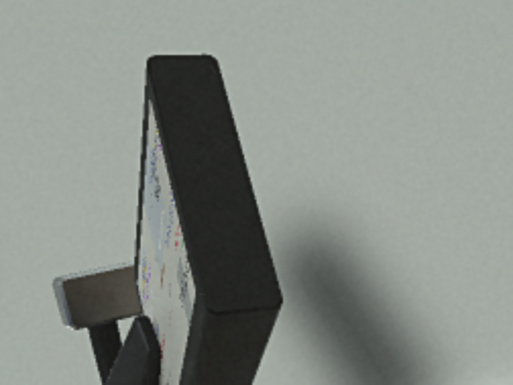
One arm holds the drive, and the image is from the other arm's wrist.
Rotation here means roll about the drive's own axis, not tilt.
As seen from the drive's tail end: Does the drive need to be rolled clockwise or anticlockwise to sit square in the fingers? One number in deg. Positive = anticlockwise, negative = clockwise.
-8

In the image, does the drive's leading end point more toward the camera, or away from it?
toward

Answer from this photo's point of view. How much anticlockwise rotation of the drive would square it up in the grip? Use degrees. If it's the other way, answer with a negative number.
8

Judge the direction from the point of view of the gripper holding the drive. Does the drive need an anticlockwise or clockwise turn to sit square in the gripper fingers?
clockwise

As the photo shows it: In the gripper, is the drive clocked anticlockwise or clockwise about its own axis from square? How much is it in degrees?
8° clockwise
